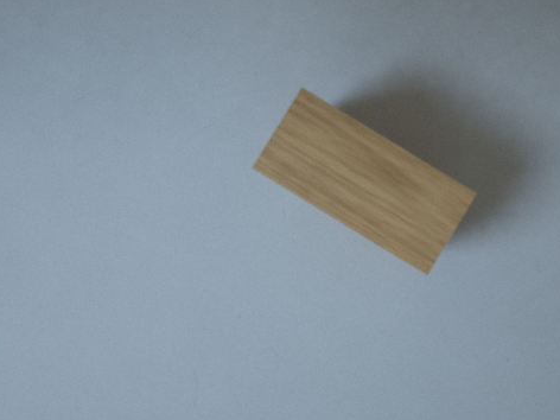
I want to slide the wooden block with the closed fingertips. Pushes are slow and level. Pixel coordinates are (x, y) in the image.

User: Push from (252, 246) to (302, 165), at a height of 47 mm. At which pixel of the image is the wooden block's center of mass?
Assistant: (364, 183)

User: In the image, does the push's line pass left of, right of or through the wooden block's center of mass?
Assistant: Left of it

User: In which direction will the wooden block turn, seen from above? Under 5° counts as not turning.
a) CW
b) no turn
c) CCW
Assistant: a
